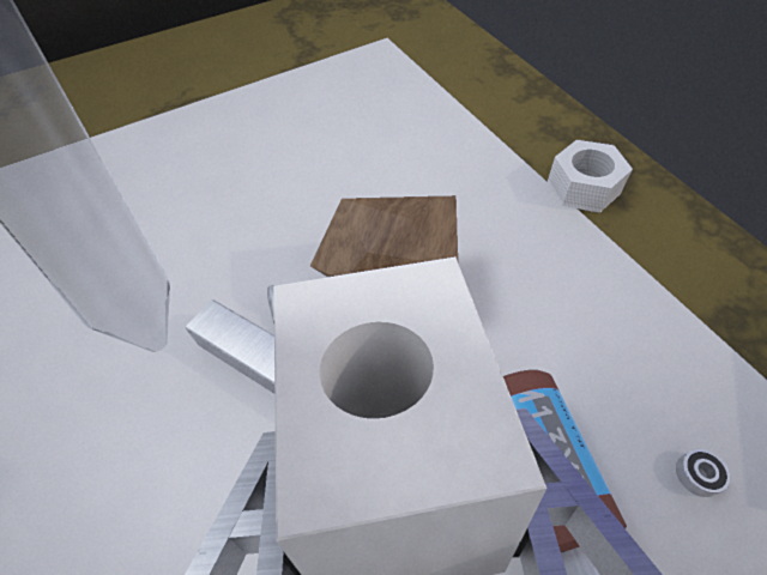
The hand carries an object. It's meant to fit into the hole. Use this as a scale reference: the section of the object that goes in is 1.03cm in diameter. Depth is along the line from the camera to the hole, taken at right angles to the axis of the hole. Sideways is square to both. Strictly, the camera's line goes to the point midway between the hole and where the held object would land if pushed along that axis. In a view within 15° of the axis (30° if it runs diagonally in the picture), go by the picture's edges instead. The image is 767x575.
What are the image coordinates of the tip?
[157, 344]
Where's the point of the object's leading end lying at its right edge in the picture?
[167, 340]
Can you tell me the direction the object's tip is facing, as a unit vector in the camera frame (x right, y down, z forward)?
[0.06, 0.68, 0.73]
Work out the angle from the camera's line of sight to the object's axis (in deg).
45 degrees
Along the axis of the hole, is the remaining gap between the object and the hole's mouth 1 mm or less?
Yes
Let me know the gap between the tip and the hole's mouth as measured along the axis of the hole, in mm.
0.2 mm
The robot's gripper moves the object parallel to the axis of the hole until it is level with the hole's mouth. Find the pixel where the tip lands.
[157, 344]
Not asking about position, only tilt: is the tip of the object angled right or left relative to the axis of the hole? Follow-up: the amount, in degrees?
0 degrees
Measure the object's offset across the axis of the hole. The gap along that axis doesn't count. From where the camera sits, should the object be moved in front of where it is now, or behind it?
in front
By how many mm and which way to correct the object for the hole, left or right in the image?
23.5 mm right
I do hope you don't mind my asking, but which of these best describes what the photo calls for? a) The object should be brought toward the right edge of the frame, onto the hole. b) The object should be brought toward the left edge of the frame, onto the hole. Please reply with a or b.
a
